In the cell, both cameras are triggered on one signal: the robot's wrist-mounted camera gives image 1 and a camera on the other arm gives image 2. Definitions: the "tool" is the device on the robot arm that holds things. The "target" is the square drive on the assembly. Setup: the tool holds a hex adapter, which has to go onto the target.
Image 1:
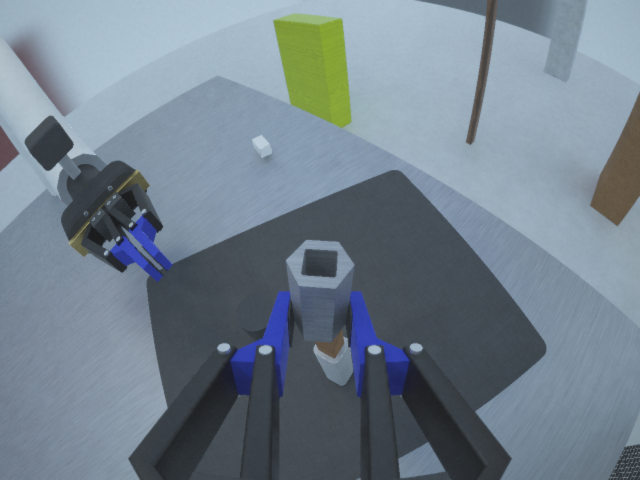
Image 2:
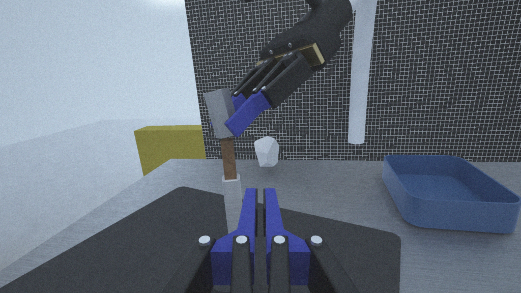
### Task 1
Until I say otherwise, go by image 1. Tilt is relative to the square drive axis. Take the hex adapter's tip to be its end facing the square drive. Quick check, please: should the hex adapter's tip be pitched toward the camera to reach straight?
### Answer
No
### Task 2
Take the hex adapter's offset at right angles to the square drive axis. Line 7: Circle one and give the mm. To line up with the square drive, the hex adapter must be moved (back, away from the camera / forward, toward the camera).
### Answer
Back, away from the camera, 1.3 mm
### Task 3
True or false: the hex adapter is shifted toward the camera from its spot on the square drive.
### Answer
True
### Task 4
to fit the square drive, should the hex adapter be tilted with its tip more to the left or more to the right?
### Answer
right
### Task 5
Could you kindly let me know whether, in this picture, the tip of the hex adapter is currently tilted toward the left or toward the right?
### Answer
The tip is tilted toward the left.
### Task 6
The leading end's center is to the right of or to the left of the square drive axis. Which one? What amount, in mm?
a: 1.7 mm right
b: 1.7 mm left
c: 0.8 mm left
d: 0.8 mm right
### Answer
b
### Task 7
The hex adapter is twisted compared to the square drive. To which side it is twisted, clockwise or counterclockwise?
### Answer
Counterclockwise
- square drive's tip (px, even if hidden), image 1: (323, 321)
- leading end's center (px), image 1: (319, 321)
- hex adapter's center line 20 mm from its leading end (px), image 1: (319, 300)
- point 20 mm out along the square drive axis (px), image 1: (318, 305)
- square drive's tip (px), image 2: (226, 139)
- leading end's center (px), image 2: (228, 135)
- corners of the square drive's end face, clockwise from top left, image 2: (221, 138), (233, 137), (232, 140), (220, 141)
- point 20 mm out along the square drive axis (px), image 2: (224, 120)
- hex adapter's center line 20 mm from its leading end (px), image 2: (223, 116)
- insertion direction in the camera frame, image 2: [0.07, 0.95, 0.30]
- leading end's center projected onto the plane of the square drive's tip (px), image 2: (228, 139)
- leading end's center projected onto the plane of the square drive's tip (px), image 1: (321, 324)
